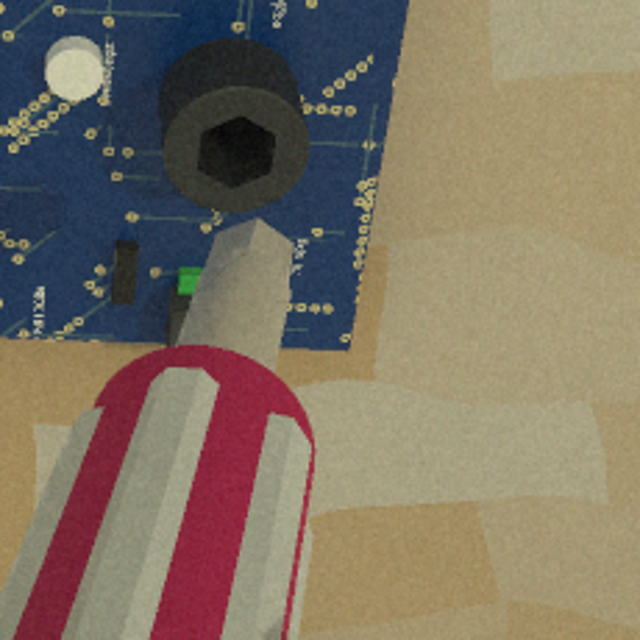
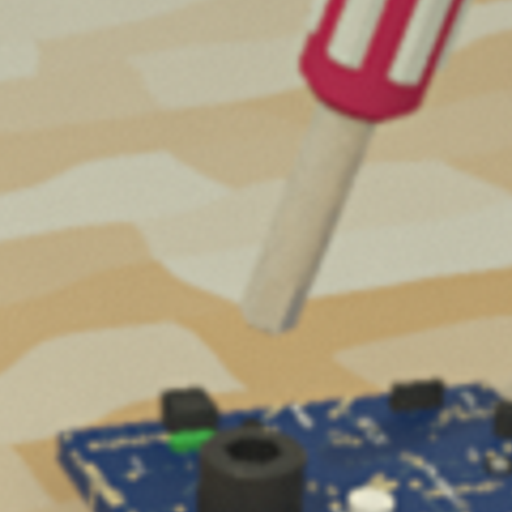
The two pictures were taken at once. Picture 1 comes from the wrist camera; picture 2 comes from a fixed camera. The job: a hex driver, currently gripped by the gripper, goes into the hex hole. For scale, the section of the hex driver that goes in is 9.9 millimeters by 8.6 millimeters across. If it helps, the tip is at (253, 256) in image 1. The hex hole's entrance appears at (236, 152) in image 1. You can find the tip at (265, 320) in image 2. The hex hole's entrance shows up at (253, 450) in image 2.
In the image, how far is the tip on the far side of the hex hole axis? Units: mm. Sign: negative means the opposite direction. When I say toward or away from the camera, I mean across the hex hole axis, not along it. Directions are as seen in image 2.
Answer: -1
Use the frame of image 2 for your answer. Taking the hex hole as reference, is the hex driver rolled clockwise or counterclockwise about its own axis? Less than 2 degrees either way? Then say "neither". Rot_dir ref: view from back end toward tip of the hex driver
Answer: neither
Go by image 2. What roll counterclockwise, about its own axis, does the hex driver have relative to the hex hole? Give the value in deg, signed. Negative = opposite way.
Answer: 0
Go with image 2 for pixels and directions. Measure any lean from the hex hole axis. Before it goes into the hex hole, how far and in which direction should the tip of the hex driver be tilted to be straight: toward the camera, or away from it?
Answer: 5° toward the camera
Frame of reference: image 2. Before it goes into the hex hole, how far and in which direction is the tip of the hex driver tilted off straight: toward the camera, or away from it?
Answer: 5° away from the camera
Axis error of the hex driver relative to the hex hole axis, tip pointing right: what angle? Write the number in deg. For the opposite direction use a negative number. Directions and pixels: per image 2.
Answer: -15
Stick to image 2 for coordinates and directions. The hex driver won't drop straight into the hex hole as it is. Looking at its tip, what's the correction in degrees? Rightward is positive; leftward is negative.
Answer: +15°
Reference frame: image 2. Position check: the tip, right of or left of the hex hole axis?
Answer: right
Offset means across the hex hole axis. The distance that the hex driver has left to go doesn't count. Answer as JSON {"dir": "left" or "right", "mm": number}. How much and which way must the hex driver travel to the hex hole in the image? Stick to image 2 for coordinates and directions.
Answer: {"dir": "left", "mm": 1}
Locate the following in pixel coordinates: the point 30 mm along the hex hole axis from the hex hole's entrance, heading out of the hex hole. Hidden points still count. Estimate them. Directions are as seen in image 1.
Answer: (258, 293)
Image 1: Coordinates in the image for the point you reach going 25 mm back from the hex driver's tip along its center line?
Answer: (227, 351)
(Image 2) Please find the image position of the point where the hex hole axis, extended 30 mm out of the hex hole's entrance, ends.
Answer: (264, 287)
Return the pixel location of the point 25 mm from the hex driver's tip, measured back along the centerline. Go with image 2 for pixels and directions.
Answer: (316, 193)
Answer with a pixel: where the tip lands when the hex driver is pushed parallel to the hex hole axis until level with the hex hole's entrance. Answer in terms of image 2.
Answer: (256, 452)
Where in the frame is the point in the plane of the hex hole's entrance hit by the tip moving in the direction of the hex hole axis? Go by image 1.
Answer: (235, 144)
